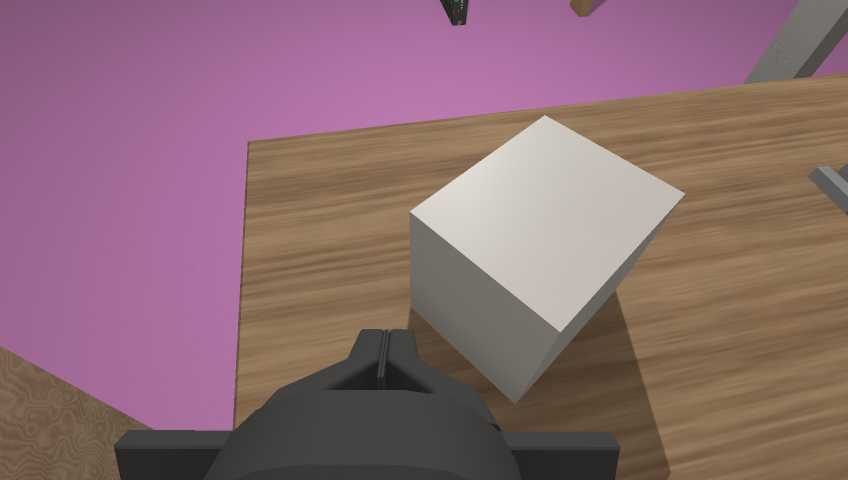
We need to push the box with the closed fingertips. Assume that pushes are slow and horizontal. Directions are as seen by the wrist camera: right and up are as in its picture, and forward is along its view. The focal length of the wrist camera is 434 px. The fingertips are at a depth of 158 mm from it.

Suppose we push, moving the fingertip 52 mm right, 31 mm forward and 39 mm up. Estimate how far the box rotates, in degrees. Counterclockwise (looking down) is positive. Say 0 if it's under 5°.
0

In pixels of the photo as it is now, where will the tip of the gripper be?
[511, 246]

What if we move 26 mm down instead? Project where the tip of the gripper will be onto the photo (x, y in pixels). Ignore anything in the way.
[387, 426]

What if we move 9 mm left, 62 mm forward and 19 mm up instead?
[380, 285]
